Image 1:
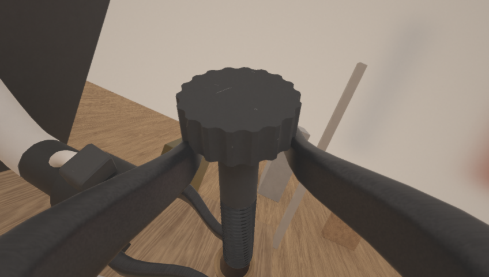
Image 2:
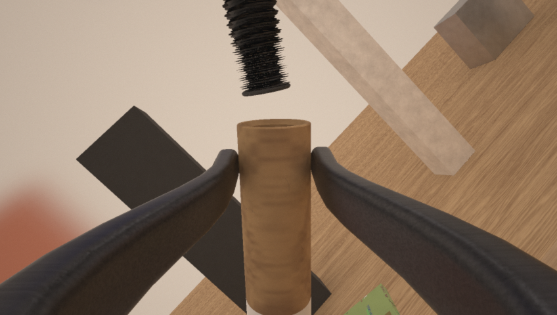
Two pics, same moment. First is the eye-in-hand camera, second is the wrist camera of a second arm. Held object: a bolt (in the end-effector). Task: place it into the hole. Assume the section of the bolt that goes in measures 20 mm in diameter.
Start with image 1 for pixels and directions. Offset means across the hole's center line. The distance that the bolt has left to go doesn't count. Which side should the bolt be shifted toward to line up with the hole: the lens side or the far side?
the lens side
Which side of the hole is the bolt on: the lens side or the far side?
the far side
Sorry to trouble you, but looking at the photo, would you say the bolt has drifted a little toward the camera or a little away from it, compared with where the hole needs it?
away
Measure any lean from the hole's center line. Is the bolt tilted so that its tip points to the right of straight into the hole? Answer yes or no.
no
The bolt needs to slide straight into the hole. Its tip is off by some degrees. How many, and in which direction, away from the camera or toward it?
9 degrees, toward the camera.
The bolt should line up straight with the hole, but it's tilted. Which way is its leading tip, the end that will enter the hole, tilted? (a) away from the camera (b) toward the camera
b
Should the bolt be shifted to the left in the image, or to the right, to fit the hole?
It should be shifted to the left.
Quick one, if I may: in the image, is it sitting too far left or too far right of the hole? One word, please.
right
